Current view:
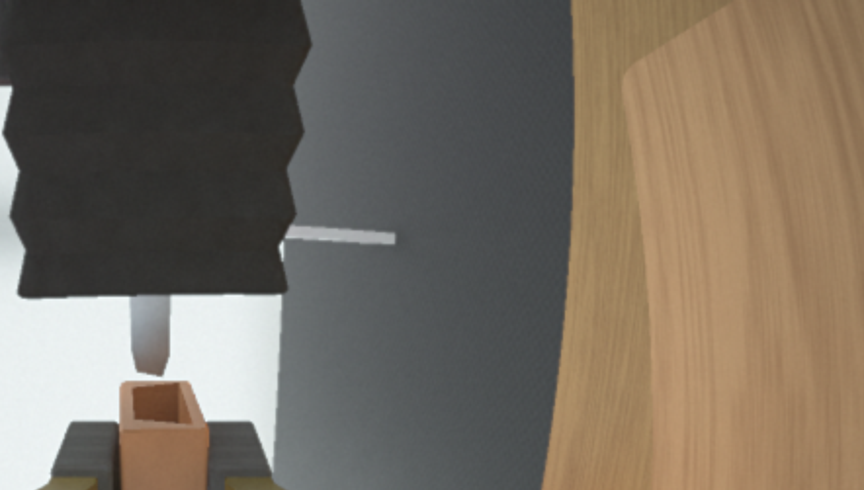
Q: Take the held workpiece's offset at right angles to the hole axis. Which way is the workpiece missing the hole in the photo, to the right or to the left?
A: It's missing it to the left.
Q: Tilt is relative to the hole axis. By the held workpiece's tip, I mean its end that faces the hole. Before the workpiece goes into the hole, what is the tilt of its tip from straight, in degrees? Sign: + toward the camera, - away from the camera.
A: -22°
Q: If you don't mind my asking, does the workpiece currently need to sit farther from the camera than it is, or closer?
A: closer
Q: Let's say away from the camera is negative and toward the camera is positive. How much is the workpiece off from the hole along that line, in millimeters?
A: -2.9 mm
